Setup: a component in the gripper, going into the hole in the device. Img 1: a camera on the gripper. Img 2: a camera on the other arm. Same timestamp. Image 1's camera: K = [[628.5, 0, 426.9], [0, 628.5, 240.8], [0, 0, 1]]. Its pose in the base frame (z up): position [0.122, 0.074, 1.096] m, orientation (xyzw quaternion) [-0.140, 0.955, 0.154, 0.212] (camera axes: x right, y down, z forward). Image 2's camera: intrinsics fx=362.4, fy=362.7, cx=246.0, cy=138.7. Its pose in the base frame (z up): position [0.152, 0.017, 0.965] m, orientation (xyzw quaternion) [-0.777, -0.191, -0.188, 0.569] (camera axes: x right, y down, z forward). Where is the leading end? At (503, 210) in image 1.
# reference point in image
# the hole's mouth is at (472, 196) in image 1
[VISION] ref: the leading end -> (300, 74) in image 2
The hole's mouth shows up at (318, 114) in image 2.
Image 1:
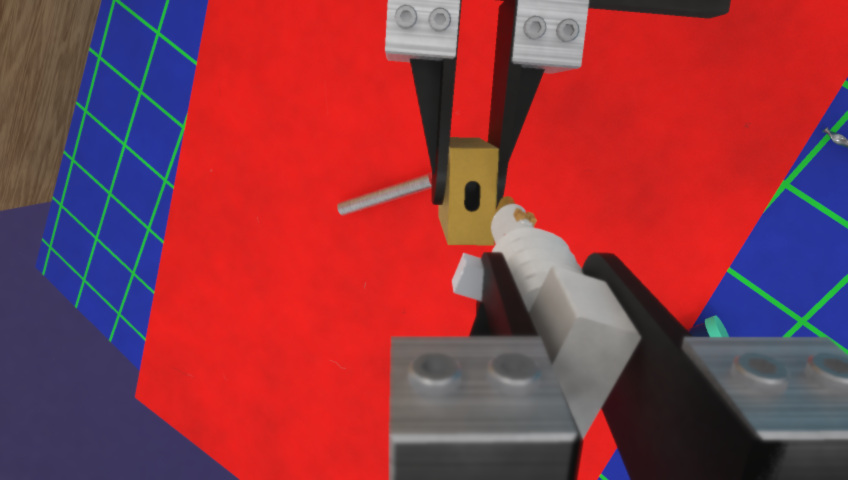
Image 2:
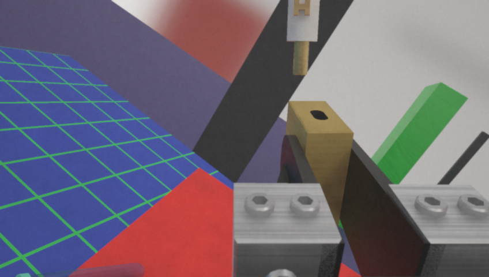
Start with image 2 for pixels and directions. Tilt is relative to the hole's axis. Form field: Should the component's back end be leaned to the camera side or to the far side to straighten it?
The back end should be leaned 10° to the camera side.
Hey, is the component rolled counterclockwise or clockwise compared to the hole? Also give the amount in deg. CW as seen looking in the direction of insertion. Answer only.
18° clockwise
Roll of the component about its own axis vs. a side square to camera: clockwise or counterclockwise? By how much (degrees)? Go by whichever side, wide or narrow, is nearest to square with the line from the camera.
4° clockwise
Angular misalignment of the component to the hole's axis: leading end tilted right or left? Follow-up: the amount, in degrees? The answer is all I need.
3° right
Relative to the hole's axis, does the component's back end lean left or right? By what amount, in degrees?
3° left
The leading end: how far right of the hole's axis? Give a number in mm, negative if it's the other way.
-6.2
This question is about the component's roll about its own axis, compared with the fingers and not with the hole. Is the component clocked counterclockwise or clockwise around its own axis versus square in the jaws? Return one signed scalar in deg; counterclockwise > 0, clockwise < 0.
-18
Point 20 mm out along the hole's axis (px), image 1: (482, 211)
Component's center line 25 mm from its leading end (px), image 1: (522, 255)
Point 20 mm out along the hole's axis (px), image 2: (327, 42)
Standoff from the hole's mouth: 11.2 mm
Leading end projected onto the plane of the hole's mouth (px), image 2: (296, 113)
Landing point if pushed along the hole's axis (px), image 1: (496, 201)
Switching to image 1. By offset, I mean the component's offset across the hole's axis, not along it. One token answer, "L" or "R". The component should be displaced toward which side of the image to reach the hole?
L
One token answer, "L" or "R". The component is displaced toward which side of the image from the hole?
R
